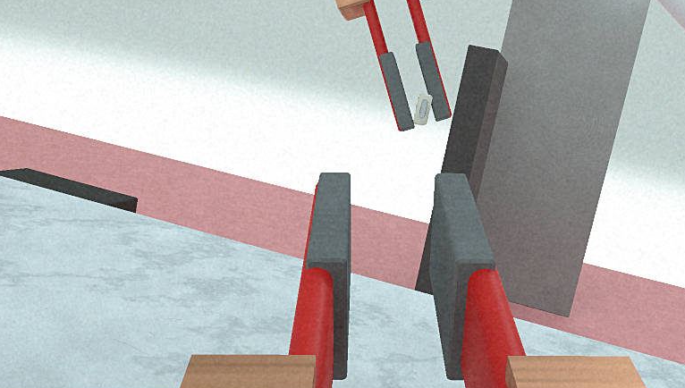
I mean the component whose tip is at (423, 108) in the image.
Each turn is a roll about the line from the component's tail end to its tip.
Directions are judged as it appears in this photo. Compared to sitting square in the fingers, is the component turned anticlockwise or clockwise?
clockwise
